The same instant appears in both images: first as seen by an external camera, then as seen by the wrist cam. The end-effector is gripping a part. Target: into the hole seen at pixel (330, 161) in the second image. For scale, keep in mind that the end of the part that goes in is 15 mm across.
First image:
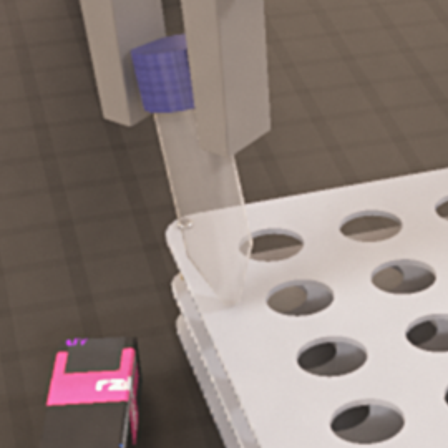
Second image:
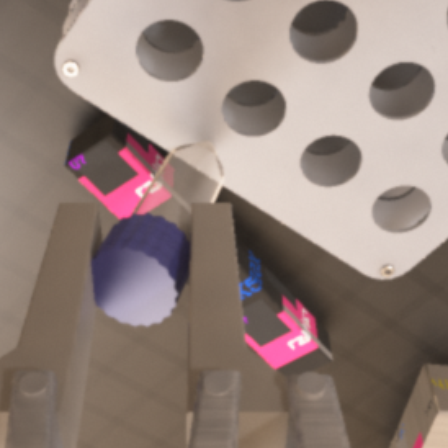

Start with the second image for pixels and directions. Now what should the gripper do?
Tilt the part's rear end 13 degrees right and 7 degrees away from the camera, pivoting on its tip. Move the part 0.0311 m right and 0.0086 m away from the camera. Then push it straight in.
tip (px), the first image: (231, 302)
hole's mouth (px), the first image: (332, 356)
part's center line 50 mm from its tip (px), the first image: (185, 95)
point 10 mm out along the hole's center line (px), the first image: (329, 318)
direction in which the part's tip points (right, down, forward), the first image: [0.13, 0.92, 0.36]
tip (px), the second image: (207, 147)
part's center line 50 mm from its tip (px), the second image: (148, 254)
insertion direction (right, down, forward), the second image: [0.00, -0.63, 0.78]
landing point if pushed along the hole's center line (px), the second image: (207, 146)
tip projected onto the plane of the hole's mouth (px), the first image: (231, 304)
